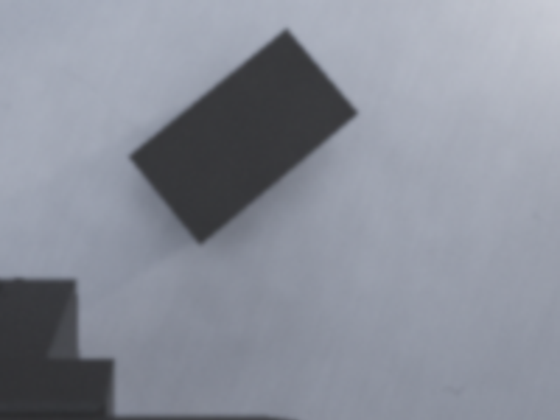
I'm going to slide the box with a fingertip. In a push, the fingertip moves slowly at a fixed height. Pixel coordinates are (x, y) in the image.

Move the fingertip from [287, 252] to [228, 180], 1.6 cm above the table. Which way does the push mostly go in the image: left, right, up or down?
up

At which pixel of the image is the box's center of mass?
[239, 141]

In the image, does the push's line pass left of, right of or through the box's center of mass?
Left of it

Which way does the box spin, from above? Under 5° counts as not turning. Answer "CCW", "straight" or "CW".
CW
